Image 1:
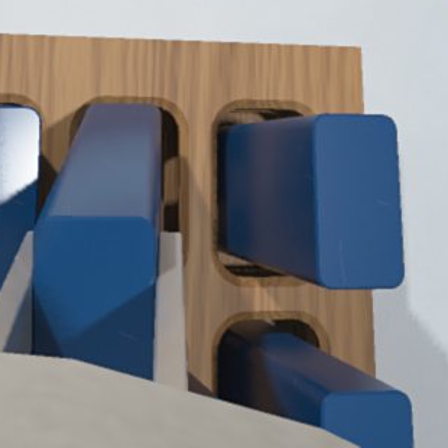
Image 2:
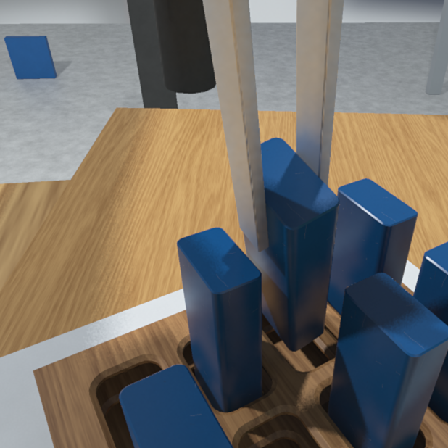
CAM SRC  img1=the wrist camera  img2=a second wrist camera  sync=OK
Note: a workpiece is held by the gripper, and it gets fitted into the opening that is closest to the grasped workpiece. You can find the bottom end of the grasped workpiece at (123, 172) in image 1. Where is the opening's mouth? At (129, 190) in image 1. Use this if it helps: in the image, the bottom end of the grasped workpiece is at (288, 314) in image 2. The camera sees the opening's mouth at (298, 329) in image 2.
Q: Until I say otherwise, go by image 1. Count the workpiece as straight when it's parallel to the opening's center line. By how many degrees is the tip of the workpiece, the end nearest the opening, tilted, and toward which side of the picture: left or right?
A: 12° to the right
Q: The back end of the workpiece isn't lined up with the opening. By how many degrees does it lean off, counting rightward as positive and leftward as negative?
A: -12°
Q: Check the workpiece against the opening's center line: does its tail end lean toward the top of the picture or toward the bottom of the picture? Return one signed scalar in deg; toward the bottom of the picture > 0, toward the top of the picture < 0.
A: 14
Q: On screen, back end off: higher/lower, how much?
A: Lower, 14°
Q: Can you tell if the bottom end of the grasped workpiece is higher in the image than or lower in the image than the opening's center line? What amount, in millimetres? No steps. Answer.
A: Higher, 4.0 mm
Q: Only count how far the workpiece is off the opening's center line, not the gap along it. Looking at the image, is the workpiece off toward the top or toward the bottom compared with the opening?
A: It's off toward the top of the image.
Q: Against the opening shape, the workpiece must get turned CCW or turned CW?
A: CW
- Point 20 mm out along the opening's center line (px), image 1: (145, 192)
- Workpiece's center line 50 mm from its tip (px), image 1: (108, 248)
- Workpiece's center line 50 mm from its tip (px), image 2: (286, 247)
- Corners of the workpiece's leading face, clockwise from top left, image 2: (252, 297), (283, 278), (325, 331), (292, 353)
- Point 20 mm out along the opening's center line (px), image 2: (300, 295)
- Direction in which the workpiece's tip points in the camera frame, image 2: [-0.01, 0.56, 0.83]
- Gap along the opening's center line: 7.1 mm
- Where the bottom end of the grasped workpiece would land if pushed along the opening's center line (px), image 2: (287, 325)
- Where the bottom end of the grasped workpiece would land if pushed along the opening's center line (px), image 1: (117, 171)
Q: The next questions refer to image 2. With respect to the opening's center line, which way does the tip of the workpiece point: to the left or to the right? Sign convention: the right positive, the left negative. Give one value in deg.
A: 1
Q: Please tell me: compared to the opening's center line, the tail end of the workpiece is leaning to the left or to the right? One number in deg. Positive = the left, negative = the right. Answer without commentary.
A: 1
